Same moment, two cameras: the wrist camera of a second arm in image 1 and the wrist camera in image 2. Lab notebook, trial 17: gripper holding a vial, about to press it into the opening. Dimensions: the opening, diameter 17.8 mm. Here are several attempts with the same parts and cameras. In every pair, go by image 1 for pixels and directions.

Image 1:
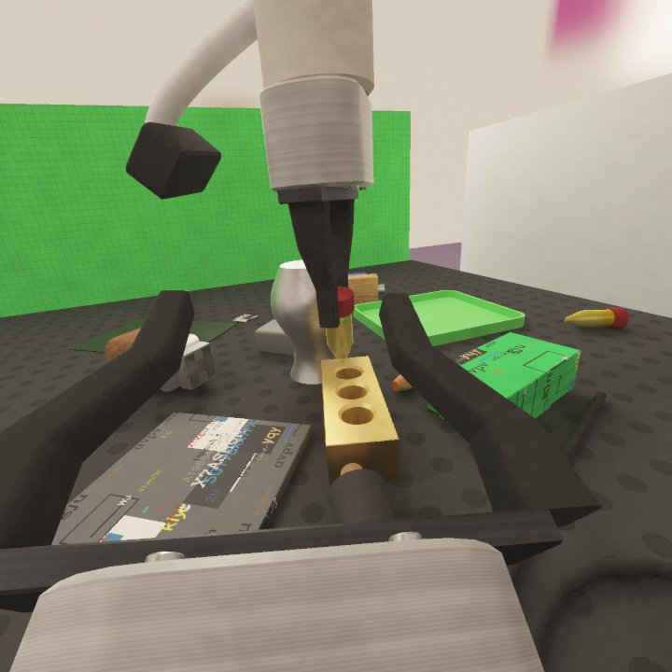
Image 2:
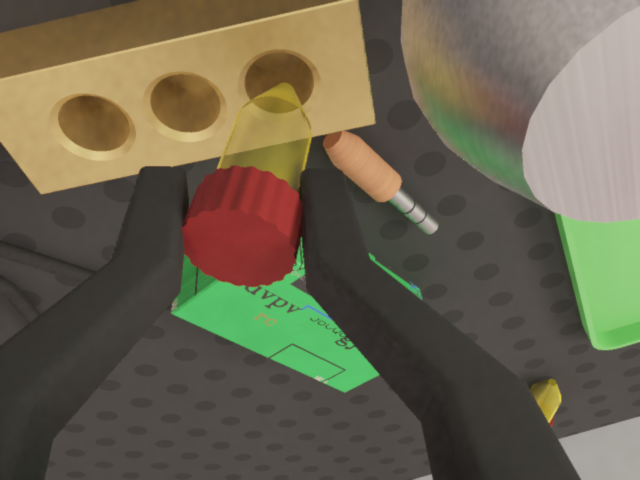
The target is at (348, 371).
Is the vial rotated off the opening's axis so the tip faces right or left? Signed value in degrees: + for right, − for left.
1
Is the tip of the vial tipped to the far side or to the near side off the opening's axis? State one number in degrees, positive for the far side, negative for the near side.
13

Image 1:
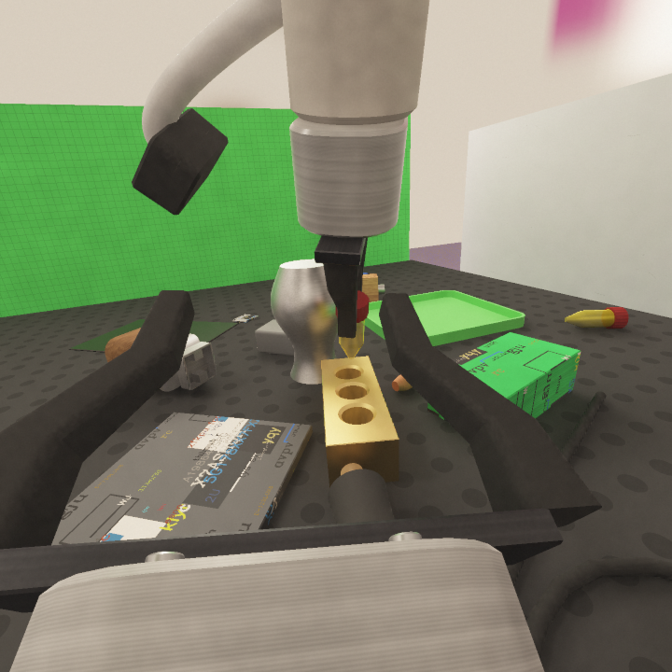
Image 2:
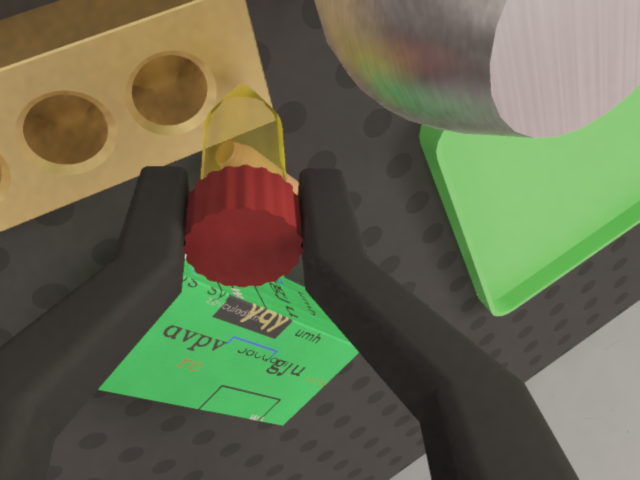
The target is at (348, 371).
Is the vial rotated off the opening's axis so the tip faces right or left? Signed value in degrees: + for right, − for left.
-3
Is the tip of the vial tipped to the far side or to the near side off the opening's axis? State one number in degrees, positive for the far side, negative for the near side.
20

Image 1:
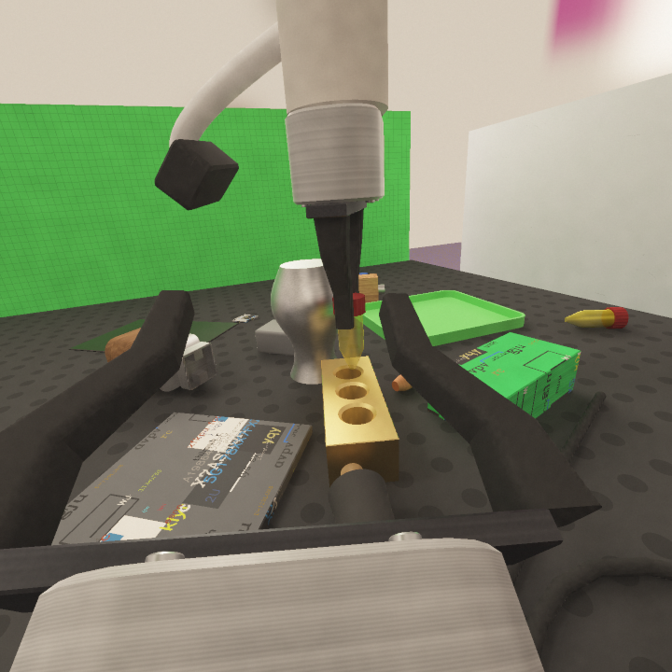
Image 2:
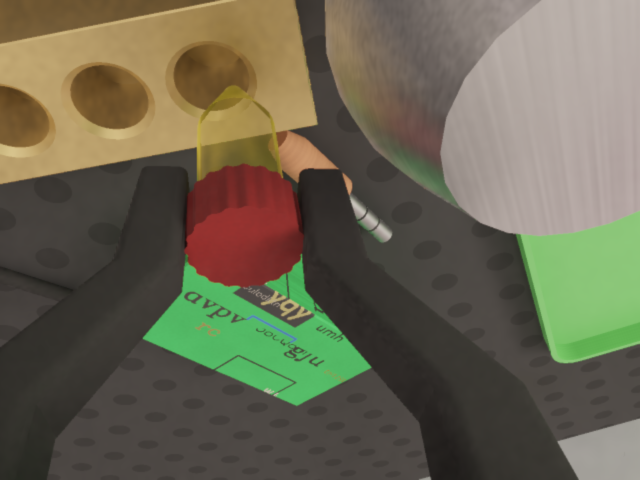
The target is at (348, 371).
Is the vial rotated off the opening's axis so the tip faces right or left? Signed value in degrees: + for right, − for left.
0
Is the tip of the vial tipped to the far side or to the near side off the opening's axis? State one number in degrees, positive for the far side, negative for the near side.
-2
